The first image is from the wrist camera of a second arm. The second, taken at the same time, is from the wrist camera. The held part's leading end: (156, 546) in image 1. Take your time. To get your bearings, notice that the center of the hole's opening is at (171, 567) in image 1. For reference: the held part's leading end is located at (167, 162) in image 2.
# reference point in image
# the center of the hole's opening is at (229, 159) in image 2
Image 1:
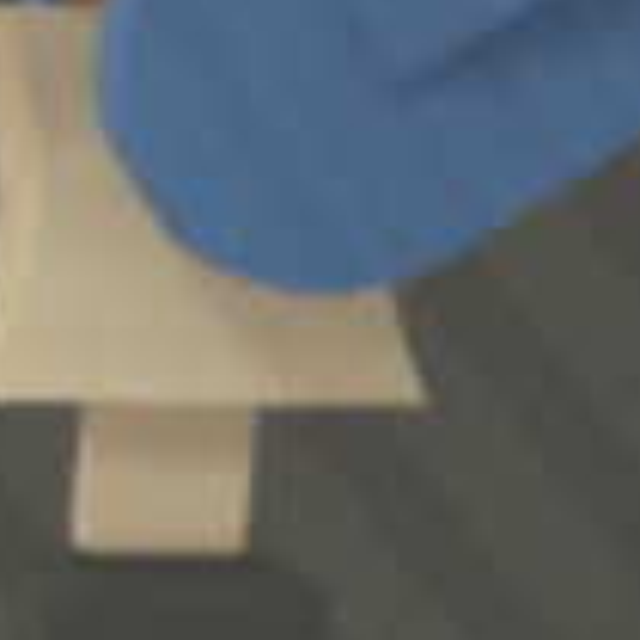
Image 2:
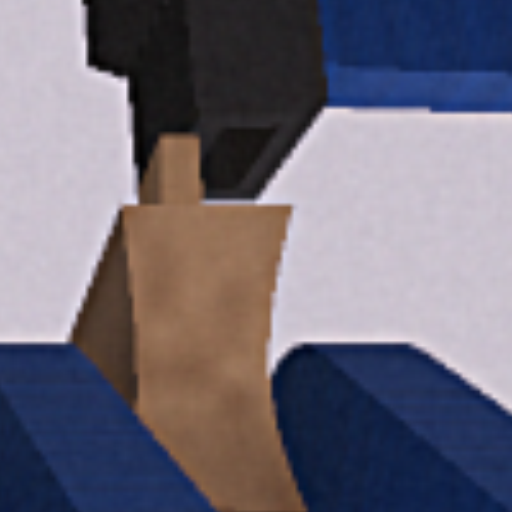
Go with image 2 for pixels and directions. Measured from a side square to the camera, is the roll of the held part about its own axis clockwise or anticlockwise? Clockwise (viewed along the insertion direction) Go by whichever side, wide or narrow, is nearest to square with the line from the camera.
clockwise
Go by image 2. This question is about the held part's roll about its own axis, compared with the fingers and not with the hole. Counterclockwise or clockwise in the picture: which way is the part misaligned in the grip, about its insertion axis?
counterclockwise
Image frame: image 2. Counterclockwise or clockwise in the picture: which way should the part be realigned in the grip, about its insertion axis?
clockwise
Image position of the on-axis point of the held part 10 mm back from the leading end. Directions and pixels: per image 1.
(181, 278)
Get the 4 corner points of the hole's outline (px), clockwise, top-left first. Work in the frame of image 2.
(223, 126), (280, 126), (235, 190), (181, 190)
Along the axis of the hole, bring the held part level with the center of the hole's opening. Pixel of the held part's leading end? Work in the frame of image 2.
(167, 158)
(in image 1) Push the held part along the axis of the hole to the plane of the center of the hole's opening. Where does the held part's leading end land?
(155, 551)
